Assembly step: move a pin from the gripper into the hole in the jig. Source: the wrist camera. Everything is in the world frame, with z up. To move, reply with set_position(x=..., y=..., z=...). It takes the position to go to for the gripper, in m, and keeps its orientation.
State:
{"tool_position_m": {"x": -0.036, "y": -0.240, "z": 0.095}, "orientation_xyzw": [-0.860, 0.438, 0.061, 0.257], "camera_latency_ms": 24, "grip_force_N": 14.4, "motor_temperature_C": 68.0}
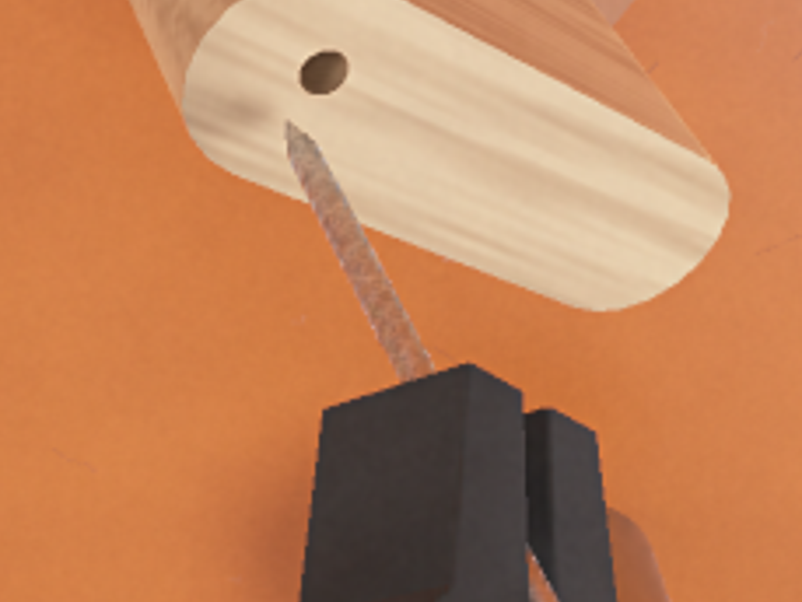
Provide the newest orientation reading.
[-0.860, 0.438, 0.061, 0.257]
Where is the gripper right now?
{"x": -0.036, "y": -0.240, "z": 0.095}
